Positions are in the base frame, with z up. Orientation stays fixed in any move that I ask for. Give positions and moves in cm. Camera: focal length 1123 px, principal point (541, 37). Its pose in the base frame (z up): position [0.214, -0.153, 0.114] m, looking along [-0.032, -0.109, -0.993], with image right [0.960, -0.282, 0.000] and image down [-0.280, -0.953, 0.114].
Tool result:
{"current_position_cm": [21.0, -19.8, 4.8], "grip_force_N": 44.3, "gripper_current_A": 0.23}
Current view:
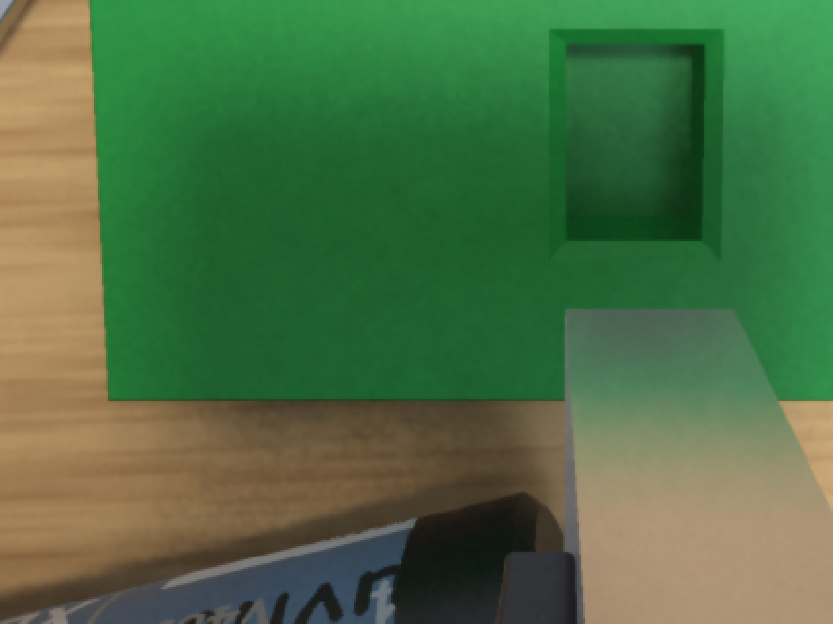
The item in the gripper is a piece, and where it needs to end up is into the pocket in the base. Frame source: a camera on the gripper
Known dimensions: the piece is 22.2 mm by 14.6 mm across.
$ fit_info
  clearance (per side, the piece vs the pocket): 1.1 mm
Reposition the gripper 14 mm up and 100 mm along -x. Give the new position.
[11.0, -19.8, 6.2]

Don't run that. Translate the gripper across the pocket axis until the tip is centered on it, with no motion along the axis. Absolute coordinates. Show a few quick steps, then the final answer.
Now at [21.0, -19.8, 4.8]
Move by [0.7, 1.6, 0.0]
x: 21.0 + 0.7 = 21.7
y: -19.8 + 1.6 = -18.2
z: 4.8 + 0.0 = 4.8
Answer: [21.7, -18.2, 4.8]
